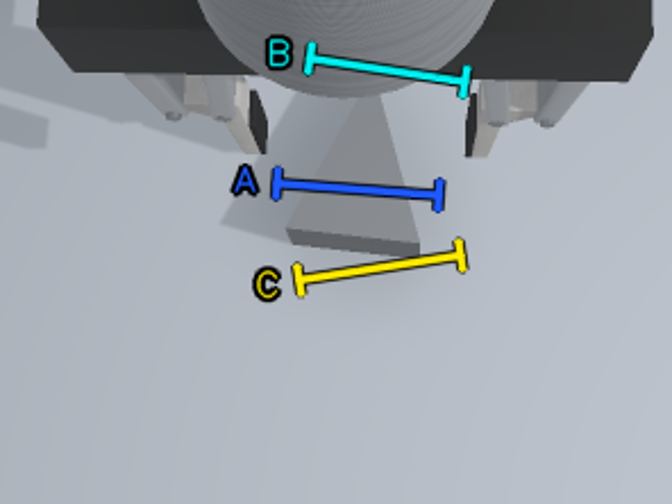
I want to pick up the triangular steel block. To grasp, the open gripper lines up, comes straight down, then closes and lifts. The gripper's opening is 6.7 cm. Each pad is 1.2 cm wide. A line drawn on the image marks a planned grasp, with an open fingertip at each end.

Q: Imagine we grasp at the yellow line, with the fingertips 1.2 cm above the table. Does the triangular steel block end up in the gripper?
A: No
